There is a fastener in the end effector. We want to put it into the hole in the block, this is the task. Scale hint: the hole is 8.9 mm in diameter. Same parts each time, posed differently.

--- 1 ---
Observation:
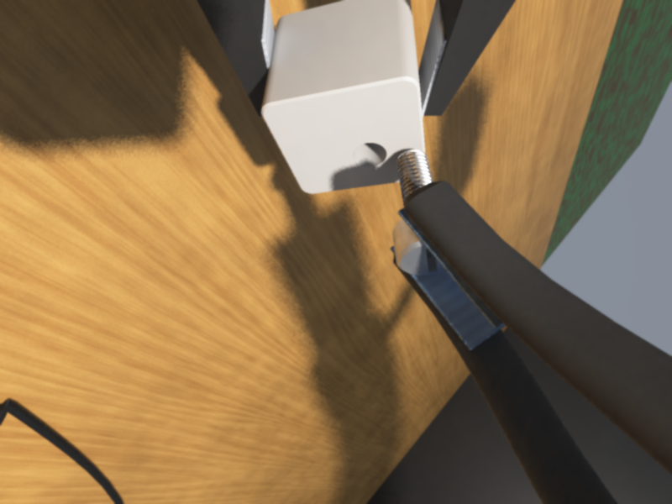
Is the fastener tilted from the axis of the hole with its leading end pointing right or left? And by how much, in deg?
5° left

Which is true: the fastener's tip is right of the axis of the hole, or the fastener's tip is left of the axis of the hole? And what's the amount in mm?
10.7 mm right
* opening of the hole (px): (369, 155)
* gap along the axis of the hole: 2.0 mm

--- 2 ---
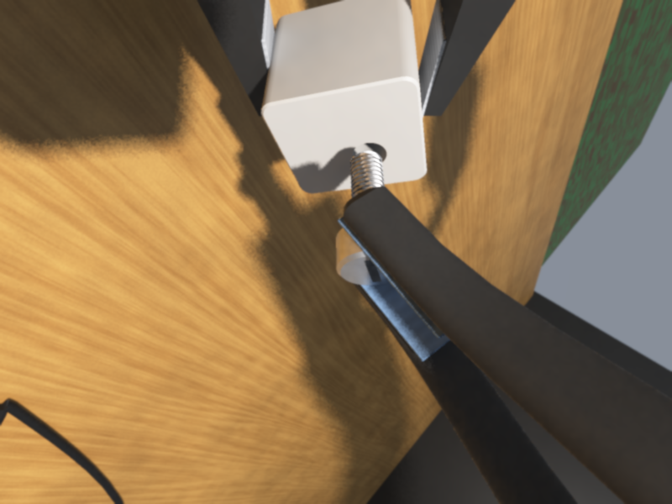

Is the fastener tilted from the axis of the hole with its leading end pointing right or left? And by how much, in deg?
3° left

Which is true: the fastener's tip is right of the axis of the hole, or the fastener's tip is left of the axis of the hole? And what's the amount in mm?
0.9 mm left
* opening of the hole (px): (369, 155)
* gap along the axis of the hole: 6.0 mm

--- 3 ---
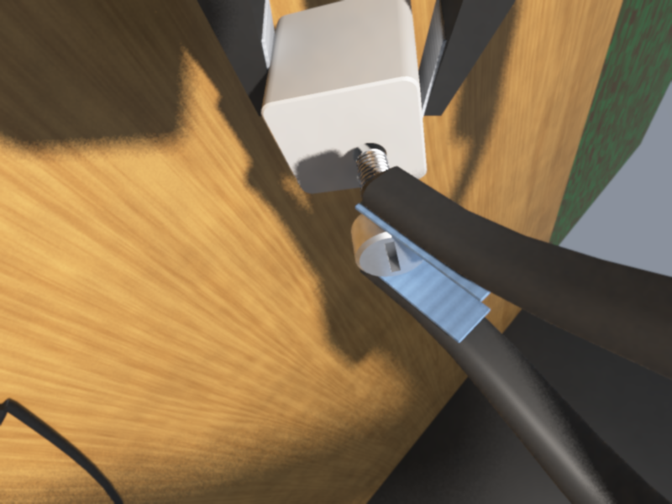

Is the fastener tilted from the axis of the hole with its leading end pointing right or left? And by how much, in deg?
8° left

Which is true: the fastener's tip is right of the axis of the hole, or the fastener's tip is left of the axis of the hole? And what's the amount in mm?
0.5 mm right
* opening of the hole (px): (369, 155)
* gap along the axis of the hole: 4.7 mm

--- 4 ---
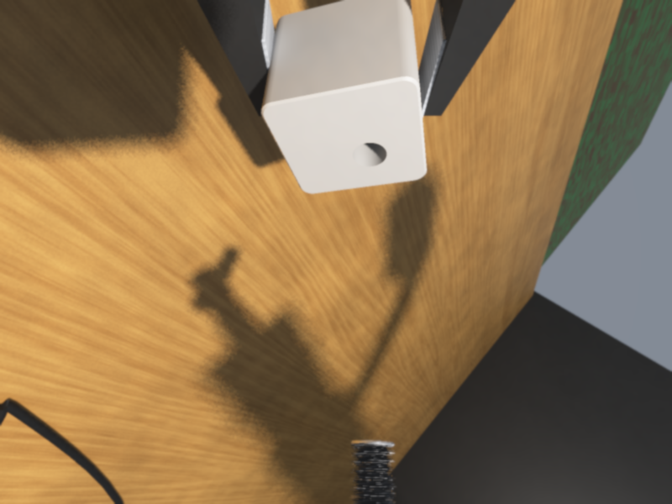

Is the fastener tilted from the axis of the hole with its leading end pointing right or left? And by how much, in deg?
0°

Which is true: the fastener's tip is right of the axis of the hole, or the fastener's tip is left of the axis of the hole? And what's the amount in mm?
0.0 mm
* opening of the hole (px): (369, 155)
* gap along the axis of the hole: 67.5 mm

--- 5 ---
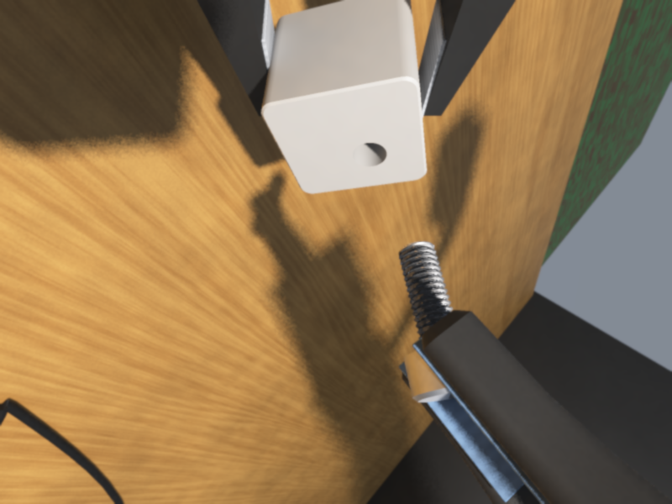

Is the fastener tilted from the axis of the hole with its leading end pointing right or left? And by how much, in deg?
10° left

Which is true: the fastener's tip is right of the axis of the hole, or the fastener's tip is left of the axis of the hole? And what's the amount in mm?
9.9 mm right
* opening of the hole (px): (369, 155)
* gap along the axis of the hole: 30.0 mm

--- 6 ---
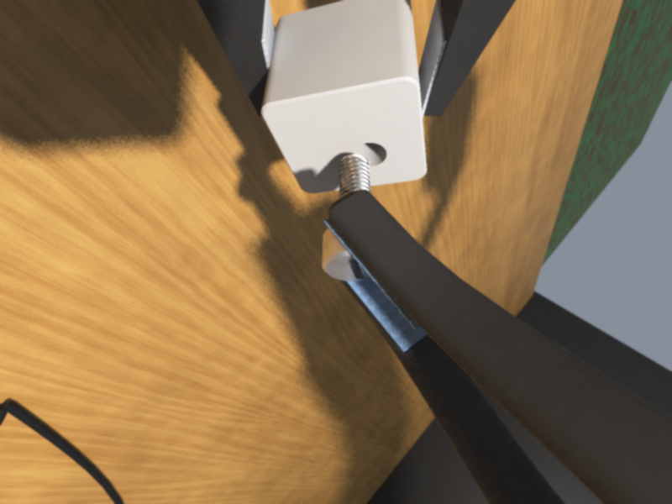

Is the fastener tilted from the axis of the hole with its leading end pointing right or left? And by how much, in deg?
1° left

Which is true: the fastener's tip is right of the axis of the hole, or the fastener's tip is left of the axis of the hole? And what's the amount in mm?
3.9 mm left
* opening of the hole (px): (369, 155)
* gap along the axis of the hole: 3.1 mm

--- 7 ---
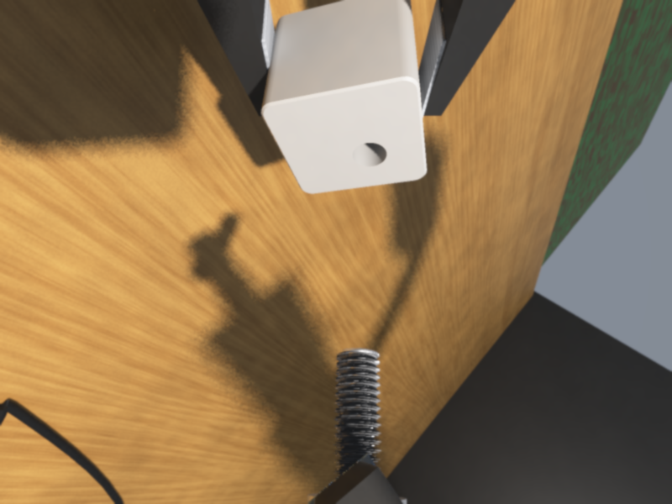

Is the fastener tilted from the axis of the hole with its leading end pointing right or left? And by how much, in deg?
0°

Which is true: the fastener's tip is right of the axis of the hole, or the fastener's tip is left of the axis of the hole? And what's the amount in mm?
2.6 mm left
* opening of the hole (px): (369, 155)
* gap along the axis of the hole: 53.5 mm

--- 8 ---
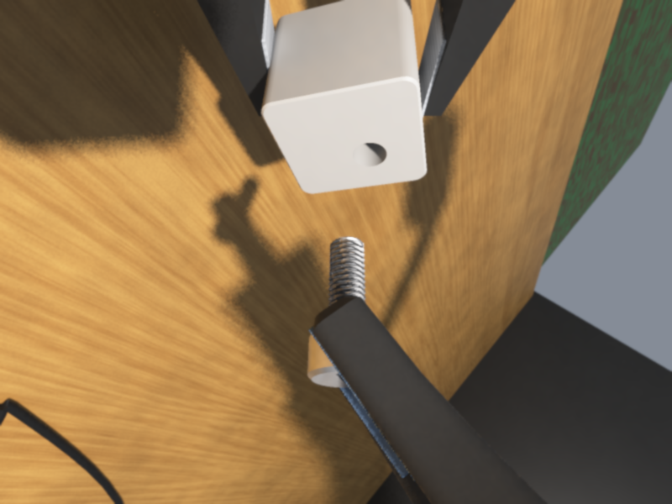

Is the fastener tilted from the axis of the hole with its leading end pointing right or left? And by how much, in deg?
1° left

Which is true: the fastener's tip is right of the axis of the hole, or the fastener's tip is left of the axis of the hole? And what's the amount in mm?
5.4 mm left
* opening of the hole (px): (369, 155)
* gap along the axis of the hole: 27.2 mm
